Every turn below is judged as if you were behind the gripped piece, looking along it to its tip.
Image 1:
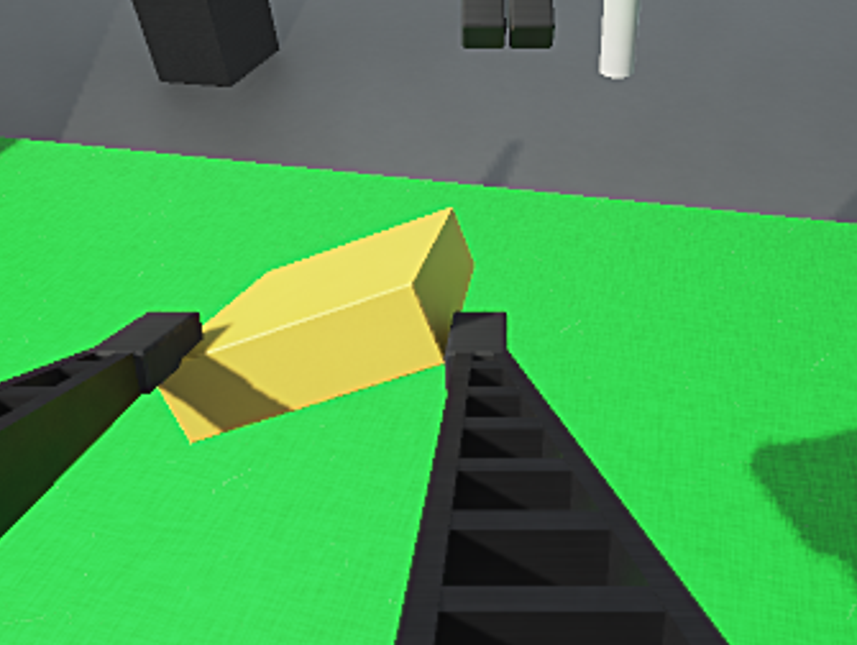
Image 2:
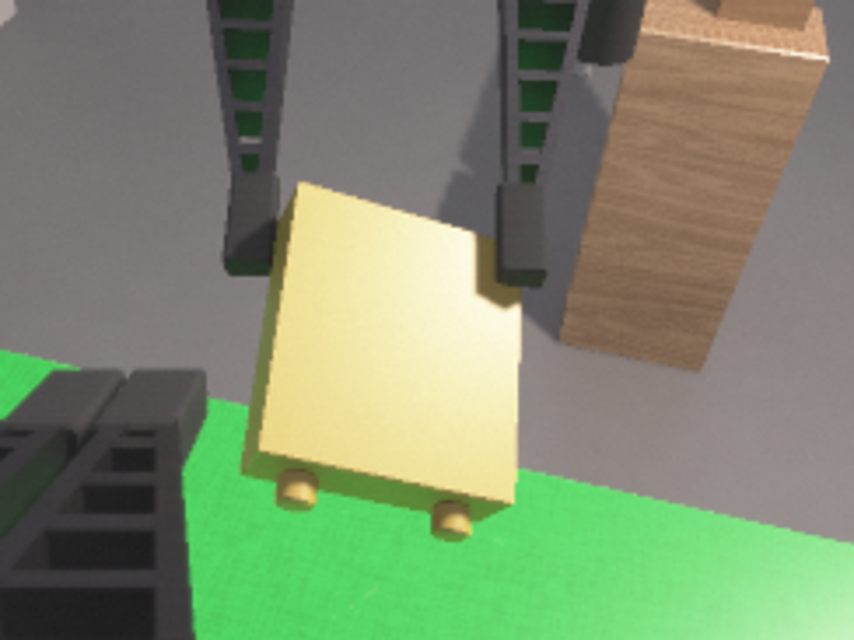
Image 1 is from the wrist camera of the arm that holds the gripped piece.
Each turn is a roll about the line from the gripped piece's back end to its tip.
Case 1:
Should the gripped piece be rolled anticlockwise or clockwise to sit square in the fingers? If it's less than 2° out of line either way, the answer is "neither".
Clockwise
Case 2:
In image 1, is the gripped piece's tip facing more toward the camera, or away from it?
Away
